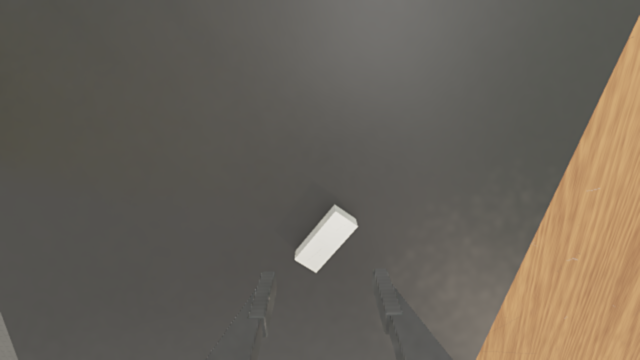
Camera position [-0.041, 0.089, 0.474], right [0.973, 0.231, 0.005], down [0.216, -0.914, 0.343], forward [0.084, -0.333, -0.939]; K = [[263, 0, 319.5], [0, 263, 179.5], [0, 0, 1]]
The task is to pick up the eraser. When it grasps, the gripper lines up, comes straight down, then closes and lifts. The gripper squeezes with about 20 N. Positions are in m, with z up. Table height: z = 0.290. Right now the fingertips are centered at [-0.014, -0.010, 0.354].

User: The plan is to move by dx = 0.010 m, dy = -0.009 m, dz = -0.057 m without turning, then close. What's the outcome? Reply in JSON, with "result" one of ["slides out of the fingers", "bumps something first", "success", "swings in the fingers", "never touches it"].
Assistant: {"result": "success"}

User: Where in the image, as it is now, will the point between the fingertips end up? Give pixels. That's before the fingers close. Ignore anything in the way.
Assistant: [332, 240]

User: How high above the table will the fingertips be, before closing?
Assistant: 0.007 m

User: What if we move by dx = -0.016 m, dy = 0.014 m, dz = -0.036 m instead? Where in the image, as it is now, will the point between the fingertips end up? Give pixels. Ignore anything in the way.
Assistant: [304, 220]

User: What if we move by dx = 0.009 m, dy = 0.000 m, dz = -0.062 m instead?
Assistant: [334, 226]

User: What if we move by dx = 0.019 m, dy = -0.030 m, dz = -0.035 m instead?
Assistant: [338, 283]

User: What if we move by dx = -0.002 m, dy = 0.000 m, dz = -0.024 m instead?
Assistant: [321, 252]
